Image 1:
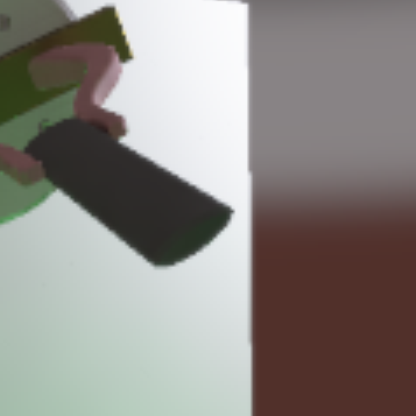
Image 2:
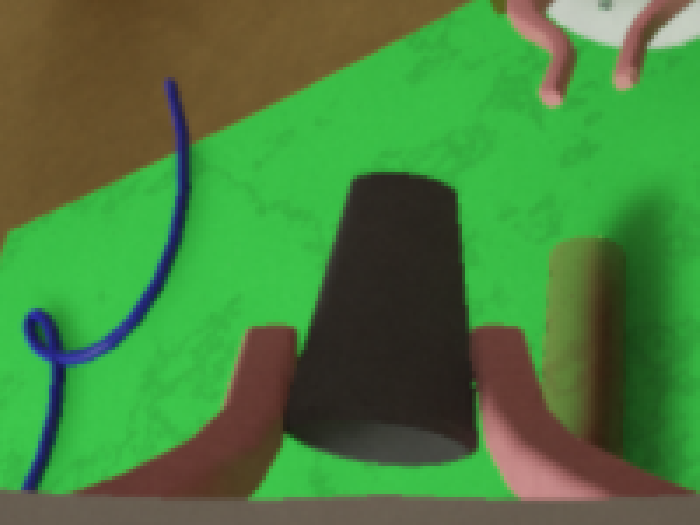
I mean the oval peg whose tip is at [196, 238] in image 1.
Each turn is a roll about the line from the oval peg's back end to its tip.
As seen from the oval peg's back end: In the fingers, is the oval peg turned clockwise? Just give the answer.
Yes
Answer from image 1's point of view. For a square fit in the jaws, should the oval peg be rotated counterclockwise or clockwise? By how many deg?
Clockwise, 6.8°
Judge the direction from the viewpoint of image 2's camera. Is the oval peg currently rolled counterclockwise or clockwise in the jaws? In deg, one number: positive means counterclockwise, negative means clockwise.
-6.8
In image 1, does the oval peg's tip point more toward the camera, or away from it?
Toward
